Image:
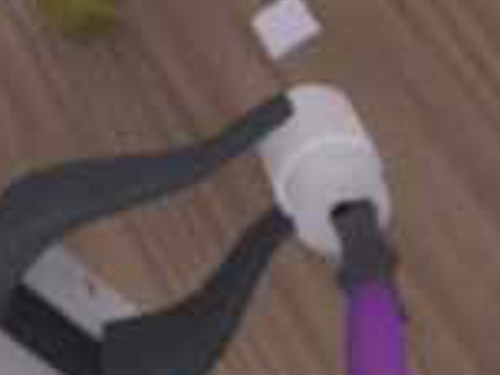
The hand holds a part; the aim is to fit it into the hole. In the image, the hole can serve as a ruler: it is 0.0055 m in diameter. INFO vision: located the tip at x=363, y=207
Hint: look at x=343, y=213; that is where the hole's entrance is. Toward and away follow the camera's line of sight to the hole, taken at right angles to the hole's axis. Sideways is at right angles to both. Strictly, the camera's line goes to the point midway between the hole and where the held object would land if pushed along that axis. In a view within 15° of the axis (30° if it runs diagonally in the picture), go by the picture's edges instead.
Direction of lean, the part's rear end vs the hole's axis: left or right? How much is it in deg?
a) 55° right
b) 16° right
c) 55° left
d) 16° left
d

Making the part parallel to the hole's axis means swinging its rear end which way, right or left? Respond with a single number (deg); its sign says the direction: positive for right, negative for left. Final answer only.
16

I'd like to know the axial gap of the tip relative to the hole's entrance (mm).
0.8 mm

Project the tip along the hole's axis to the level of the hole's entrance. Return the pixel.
x=362, y=204
